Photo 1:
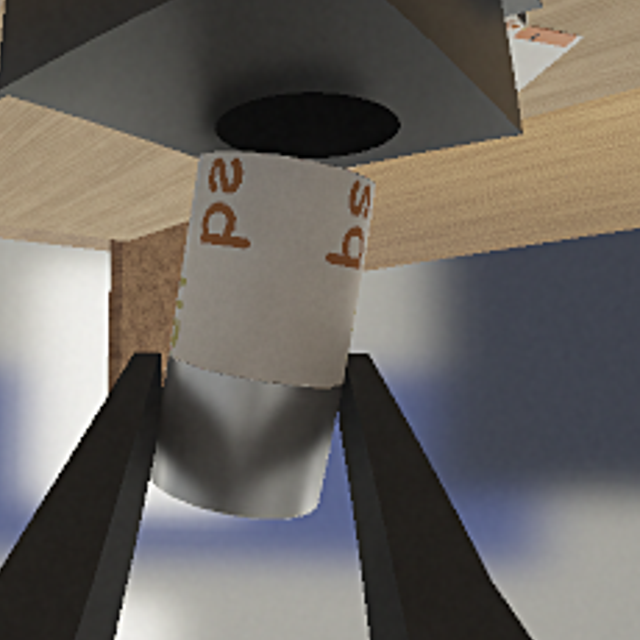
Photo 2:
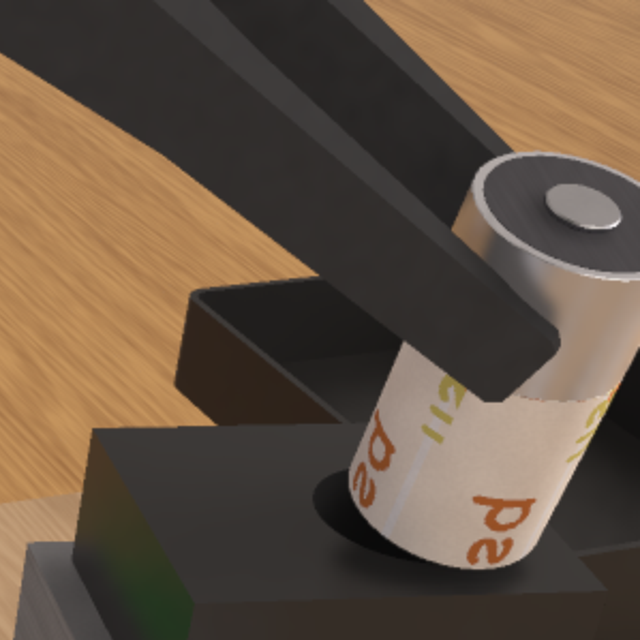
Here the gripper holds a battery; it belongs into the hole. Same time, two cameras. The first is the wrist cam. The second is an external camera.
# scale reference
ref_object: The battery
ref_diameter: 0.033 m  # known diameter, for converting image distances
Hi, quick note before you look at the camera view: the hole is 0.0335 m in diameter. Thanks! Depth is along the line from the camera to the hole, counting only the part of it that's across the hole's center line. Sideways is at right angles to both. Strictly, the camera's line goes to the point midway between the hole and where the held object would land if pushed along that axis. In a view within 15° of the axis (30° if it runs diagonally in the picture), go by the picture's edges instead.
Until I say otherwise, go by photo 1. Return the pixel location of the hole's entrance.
(307, 129)
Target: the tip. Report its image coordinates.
(287, 169)
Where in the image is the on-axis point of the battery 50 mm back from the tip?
(244, 433)
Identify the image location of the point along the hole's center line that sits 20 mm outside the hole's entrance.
(311, 237)
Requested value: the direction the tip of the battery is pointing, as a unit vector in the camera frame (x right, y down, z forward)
[0.15, -0.98, -0.11]
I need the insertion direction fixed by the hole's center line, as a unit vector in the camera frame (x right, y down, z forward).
[0.02, -1.00, 0.08]
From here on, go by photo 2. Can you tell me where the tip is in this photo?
(443, 502)
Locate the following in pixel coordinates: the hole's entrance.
(409, 513)
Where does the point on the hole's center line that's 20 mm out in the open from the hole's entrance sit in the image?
(434, 412)
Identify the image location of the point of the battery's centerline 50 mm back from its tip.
(553, 269)
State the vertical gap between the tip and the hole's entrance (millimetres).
5.9 mm
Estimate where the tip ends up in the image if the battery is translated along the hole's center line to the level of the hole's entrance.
(435, 531)
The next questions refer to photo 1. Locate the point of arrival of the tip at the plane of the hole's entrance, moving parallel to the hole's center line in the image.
(286, 139)
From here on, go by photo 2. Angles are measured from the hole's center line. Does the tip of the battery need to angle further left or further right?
Further right
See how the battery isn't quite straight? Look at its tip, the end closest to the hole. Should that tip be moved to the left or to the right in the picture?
Right
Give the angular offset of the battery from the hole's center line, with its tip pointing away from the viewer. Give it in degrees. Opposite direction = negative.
11
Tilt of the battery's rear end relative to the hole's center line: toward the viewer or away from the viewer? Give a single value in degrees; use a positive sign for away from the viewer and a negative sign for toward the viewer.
-11
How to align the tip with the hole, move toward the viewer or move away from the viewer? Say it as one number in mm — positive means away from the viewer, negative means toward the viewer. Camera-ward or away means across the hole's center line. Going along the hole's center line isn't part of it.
4.4
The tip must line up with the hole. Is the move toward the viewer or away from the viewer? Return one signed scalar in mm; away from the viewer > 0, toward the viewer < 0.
4.4
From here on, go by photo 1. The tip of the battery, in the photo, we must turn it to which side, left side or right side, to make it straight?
left
